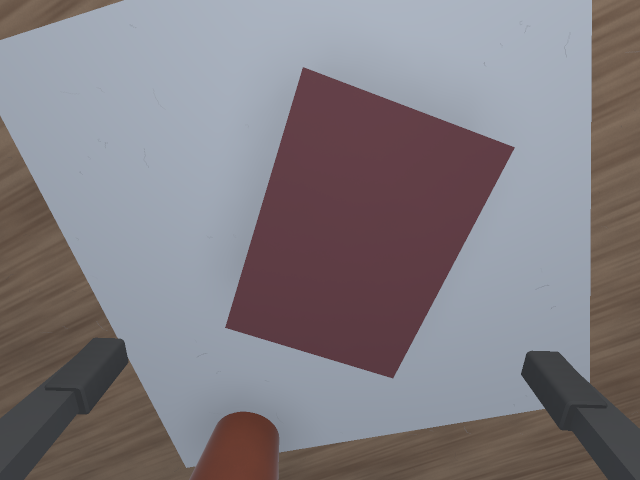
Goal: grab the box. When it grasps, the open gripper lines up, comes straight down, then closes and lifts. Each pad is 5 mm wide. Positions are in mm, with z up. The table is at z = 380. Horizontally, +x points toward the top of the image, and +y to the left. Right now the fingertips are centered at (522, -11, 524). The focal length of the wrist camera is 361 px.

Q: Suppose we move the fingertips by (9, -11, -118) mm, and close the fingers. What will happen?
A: A finger hits the box on the way in.

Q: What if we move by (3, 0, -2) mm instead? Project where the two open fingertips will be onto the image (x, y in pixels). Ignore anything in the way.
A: (129, 338) and (520, 350)

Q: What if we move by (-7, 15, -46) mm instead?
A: (155, 291) and (421, 298)

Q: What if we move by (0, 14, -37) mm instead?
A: (143, 285) and (432, 293)

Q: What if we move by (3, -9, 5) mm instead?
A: (151, 352) and (572, 365)

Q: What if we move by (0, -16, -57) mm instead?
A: (238, 263) and (493, 270)

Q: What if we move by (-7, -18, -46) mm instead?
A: (238, 290) and (507, 297)

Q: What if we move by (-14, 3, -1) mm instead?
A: (127, 388) and (498, 400)

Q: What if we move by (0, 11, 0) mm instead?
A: (86, 350) and (479, 362)
